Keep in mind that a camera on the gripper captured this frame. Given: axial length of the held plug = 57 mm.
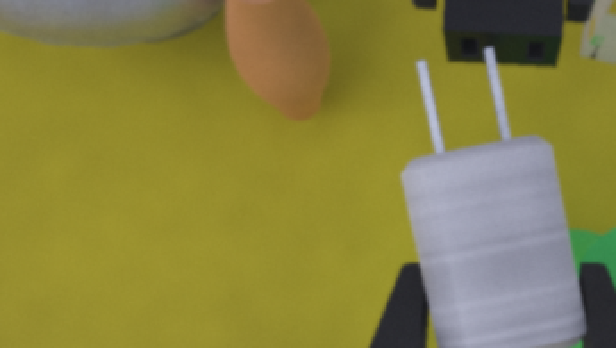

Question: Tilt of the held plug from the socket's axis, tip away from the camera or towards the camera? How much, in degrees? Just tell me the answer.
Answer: 10° towards
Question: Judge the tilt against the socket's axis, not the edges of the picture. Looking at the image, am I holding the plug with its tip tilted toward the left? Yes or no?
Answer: Yes
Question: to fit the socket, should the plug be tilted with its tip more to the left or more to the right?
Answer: right
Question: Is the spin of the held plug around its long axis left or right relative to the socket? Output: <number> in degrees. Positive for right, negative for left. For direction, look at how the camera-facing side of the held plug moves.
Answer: 0
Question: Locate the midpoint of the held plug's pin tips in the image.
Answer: (455, 57)
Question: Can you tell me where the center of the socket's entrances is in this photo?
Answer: (502, 49)
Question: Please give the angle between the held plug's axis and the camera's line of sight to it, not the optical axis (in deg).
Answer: 77
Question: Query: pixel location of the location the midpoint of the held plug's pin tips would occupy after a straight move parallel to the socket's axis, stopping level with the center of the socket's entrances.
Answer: (455, 44)
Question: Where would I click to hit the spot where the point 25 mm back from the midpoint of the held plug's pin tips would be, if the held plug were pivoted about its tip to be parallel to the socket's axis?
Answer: (448, 186)
